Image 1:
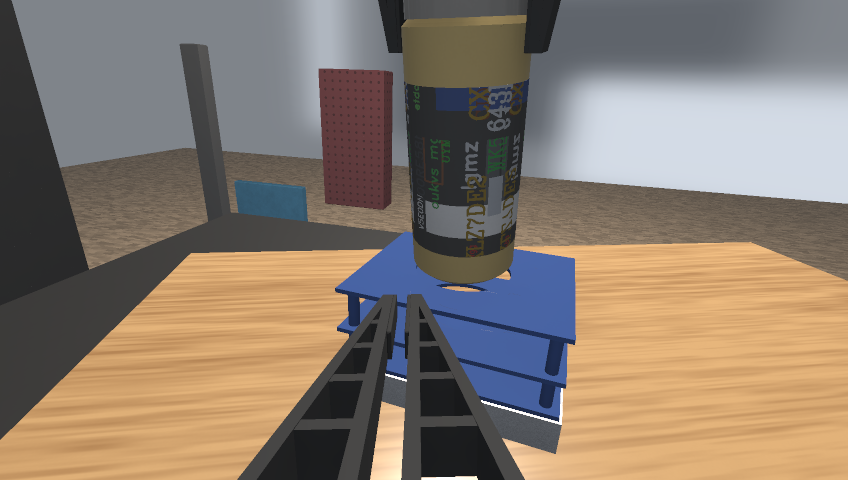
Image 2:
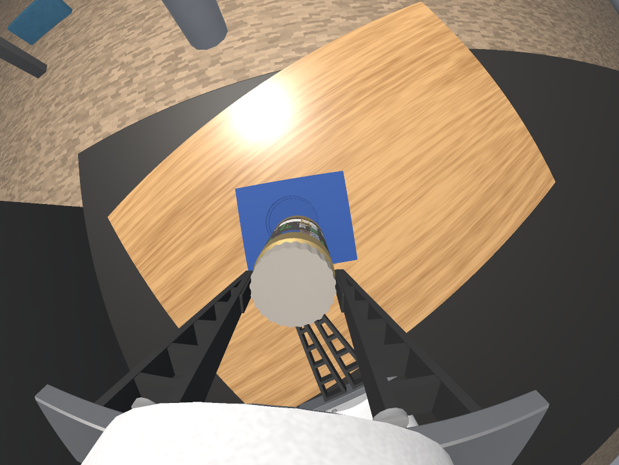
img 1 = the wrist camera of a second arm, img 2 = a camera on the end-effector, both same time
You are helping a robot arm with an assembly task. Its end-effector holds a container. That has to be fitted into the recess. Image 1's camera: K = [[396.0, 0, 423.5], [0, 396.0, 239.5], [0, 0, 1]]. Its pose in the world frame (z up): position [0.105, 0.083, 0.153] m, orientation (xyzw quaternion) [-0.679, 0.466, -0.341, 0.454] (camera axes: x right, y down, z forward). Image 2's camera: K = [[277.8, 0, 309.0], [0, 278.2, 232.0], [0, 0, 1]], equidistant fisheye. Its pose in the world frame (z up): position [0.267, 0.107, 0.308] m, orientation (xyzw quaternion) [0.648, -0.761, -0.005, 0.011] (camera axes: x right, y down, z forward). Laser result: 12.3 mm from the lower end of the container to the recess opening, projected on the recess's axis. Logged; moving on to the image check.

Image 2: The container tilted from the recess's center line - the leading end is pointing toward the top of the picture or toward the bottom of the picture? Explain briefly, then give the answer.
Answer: Leading end at [298, 240]
50 mm back along its center line: [296, 258]
If it were straight, that would be at [295, 245]
The difference has a component of 13.3 px toward the bottom of the picture
At about 1.6 px/mm, that's 13.3 / 1.6 = 8.3 mm
Its rear end leans asin(8.3 / 50) = 10° that way, so its leading end points toward the top of the picture
So: up

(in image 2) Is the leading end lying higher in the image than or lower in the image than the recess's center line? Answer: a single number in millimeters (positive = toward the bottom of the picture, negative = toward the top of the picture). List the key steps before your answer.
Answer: Leading end at [298, 240], recess at [292, 222]
Gap along the axis ≈ 12.3 mm
Pushed straight in, it lands at [298, 240]
Its miss has a component of 17.9 px toward the bottom of the picture
Scale that way ≈ 1.19 px/mm
Offset = 17.9 / 1.19 = 15.0 mm
So: 15.0
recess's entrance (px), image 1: [463, 269]
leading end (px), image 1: [462, 258]
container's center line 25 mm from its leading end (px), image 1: [463, 204]
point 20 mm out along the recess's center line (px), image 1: [466, 229]
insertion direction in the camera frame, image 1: [-0.04, 0.93, 0.36]
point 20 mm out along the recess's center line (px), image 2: [290, 221]
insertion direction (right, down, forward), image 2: [-0.01, -0.02, 1.00]
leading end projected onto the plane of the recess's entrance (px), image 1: [460, 284]
